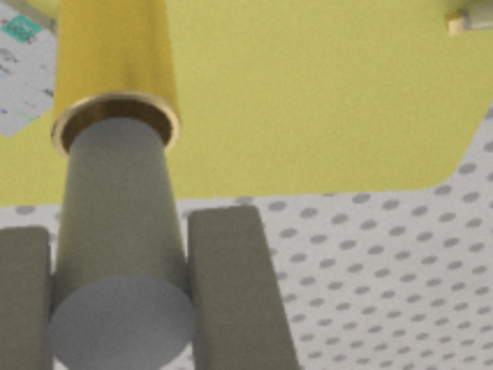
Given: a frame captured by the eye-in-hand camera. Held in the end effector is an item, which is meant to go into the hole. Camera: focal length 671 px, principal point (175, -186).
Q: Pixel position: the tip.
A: (116, 156)

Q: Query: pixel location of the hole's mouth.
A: (117, 135)

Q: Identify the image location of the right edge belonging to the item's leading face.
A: (164, 152)

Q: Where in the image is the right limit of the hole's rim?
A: (173, 130)

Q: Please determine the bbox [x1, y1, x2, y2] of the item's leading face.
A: [68, 117, 164, 193]

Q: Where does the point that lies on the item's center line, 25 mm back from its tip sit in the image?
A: (122, 312)

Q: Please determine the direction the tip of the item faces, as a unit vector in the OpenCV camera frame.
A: [-0.11, -0.32, 0.94]

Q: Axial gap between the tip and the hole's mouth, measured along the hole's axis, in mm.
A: 1.8 mm

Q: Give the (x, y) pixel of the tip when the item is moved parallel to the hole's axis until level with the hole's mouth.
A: (116, 146)

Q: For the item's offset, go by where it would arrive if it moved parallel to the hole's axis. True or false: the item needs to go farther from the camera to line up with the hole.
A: False

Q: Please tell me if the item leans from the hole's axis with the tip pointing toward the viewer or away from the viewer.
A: away

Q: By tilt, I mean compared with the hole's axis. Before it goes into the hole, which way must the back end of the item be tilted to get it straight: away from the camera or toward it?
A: The back end must be tilted 12° away from the camera.
